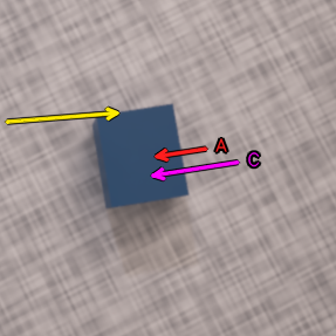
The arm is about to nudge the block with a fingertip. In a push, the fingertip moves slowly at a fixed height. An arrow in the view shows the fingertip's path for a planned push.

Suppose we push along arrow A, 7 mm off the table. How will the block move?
It slides along with almost no turn.
